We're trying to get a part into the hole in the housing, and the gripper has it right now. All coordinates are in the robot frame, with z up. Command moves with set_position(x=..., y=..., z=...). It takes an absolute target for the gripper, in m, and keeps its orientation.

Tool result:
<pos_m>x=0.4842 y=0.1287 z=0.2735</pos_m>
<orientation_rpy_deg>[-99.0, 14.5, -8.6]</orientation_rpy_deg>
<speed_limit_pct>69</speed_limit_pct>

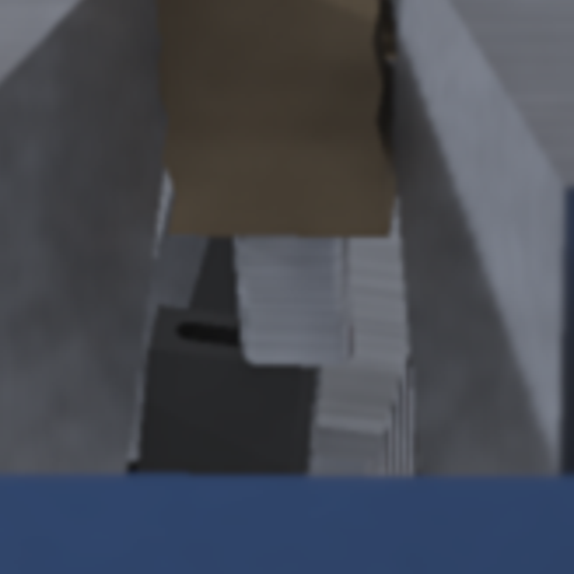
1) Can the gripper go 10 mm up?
set_position(x=0.4842, y=0.1287, z=0.2835)
